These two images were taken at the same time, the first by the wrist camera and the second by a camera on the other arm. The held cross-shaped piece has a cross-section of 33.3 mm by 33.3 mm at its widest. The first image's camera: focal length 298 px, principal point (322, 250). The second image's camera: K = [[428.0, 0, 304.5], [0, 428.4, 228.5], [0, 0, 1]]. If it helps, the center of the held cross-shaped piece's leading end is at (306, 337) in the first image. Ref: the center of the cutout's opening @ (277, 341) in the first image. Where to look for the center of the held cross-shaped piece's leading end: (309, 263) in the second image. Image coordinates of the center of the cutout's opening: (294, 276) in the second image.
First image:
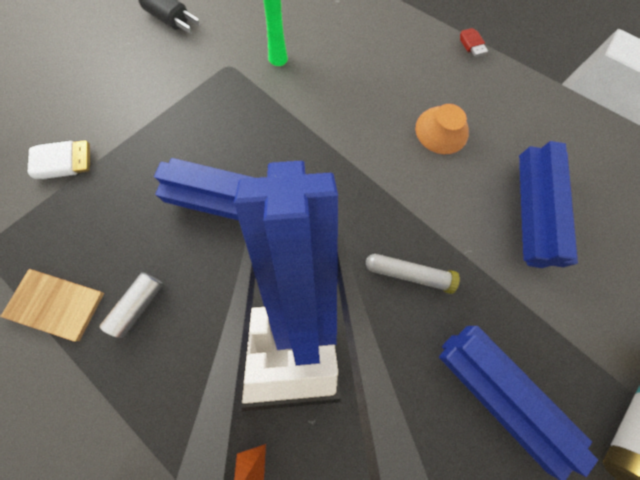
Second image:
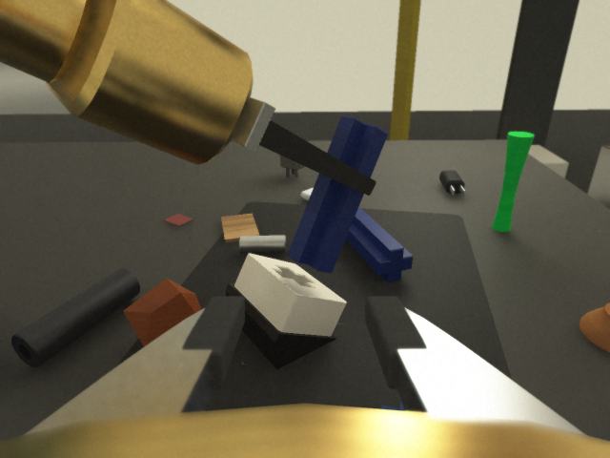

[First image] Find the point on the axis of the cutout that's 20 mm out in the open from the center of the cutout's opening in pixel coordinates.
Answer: (274, 323)
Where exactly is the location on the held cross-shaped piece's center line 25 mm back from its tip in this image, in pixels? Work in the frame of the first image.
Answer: (303, 313)
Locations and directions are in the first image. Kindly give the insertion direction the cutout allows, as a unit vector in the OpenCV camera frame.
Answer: [-0.01, 0.72, 0.69]
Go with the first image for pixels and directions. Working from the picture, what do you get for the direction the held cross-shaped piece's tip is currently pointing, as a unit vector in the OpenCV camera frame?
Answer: [0.03, 0.71, 0.71]
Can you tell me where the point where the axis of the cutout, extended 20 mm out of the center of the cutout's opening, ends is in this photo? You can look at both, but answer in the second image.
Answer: (305, 252)
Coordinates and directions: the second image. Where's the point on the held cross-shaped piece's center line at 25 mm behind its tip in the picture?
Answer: (322, 230)
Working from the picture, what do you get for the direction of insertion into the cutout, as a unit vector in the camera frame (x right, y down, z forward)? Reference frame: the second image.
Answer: [-0.40, 0.91, 0.12]
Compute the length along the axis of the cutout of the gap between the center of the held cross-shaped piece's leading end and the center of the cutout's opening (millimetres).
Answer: 17.3
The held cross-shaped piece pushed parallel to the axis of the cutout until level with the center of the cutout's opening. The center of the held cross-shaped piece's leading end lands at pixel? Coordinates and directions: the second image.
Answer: (299, 285)
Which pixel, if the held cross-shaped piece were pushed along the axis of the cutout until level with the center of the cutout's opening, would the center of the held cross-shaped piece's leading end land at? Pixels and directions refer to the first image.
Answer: (307, 352)
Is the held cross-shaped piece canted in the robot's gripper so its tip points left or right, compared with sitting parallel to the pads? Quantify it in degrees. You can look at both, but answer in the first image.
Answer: 4.0 degrees right
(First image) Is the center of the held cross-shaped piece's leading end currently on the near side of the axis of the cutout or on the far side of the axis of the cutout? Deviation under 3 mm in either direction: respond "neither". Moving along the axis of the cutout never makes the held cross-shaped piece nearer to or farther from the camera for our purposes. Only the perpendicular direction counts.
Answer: near side
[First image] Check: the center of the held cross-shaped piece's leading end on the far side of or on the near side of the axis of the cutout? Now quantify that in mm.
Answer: 11.0 mm to the near side
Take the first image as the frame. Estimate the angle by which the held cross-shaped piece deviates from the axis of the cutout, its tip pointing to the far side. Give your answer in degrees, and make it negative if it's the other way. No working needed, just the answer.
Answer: 1.2
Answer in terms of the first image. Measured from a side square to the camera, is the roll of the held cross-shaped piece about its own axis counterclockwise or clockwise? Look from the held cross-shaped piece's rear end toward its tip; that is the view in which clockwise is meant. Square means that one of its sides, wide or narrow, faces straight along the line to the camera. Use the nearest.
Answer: clockwise
